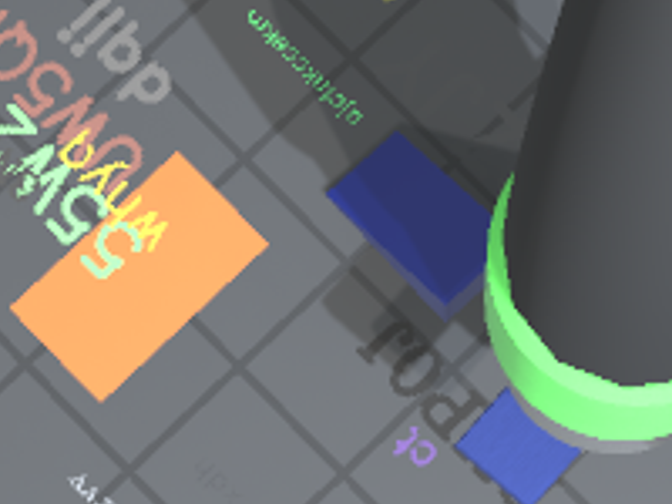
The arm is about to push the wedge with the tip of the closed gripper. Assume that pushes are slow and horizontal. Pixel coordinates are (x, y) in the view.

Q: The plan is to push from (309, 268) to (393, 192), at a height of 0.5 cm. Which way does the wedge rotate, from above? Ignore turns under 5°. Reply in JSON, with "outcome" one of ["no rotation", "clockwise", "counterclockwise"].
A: {"outcome": "clockwise"}
